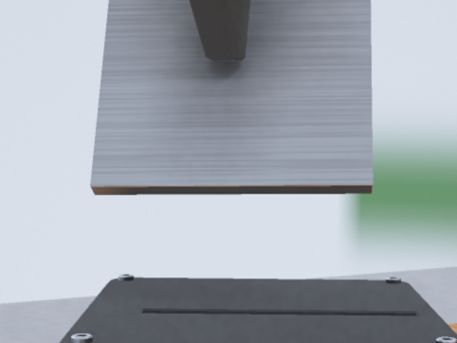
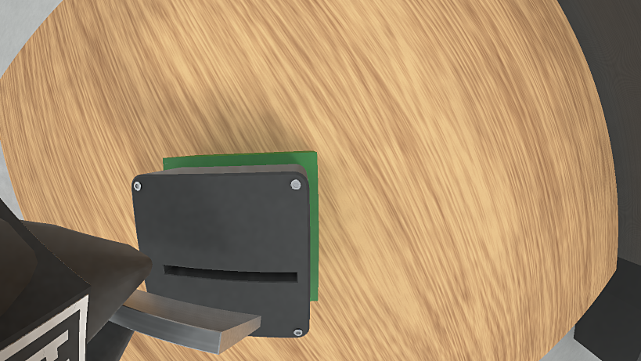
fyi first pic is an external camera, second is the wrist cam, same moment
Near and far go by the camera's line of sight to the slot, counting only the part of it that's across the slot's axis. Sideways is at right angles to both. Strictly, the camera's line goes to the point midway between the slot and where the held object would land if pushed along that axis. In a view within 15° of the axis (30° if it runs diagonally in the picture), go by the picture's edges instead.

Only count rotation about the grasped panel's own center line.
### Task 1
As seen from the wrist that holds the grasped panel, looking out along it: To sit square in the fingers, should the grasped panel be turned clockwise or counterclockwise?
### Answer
clockwise
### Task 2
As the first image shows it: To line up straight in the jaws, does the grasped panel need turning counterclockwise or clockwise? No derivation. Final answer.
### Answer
counterclockwise
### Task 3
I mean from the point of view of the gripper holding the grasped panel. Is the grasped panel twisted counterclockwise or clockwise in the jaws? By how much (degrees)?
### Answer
counterclockwise, 23.2 degrees
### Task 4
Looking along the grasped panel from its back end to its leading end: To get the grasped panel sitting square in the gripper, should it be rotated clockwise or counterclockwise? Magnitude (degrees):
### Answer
clockwise, 23.2 degrees
